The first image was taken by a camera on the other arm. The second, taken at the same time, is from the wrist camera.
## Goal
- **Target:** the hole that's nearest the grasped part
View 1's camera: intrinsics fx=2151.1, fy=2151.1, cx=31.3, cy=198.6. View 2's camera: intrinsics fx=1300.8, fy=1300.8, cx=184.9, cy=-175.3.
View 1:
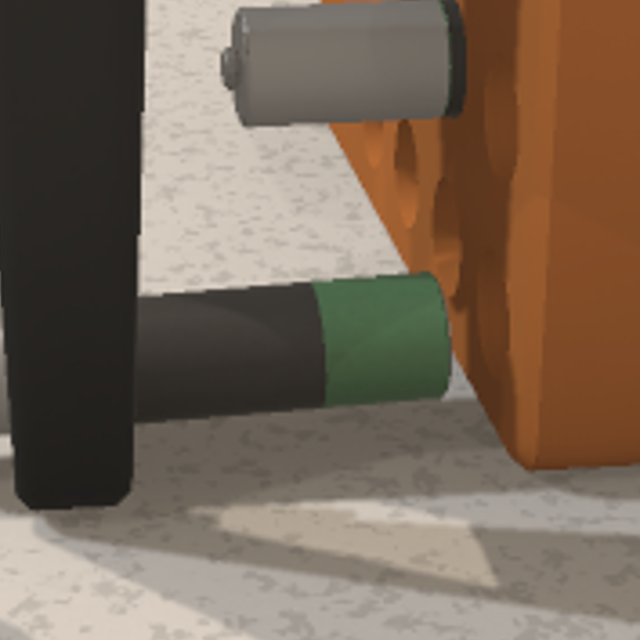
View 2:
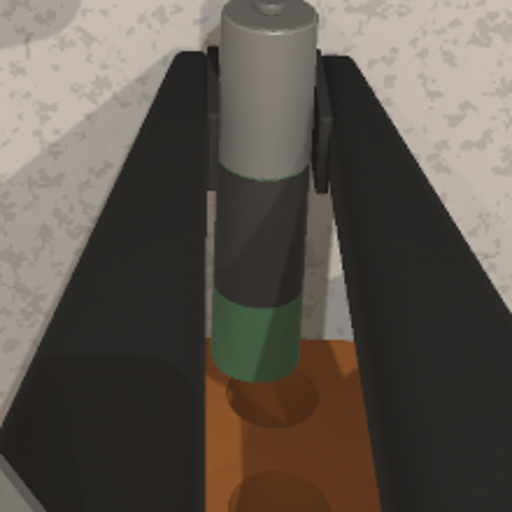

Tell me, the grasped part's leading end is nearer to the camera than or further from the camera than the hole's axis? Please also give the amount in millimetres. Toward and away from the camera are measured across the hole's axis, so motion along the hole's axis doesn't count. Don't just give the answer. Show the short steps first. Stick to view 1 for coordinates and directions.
View 1: leading end at [438, 334], hole at [492, 313]
View 2: leading end at [255, 354], hole at [272, 393]
Let g be the gap along the axis, d the offset away from view 1's camera, and s the offset downward in view 1
s ≈ 1.5 mm
In view 1 it looks 4.4 mm out along the axis: 0.97 g + 0.24 d = 4.4
In view 2 it looks -2.2 mm across the axis (right is positive): 0.87 d - 0.5 s = -2.2
Solving: g = 4.9 mm, d = -1.7 mm
So: nearer, 1.7 mm
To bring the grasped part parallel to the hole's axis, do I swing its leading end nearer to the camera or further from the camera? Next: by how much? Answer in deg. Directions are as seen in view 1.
further, 1 degree
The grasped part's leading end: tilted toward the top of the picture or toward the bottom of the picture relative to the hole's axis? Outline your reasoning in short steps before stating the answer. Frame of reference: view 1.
Leading end at [438, 334]
30 mm back along its center line: [75, 365]
If it were straight, that would be at [74, 354]
The difference has a component of 11.3 px toward the bottom of the picture
At about 12.25 px/mm, that's 11.3 / 12.25 = 0.9 mm
Its back end leans asin(0.9 / 30) = 2° that way, so its leading end points toward the top of the picture
So: up
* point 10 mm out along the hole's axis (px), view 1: [373, 320]
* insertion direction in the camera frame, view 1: [1.00, -0.05, 0.03]
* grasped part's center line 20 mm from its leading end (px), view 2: [261, 205]
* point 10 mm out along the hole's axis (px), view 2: [275, 323]
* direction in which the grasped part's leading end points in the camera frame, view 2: [-0.02, 0.96, 0.28]
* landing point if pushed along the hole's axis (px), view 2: [253, 389]
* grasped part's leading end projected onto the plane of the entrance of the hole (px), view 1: [499, 331]
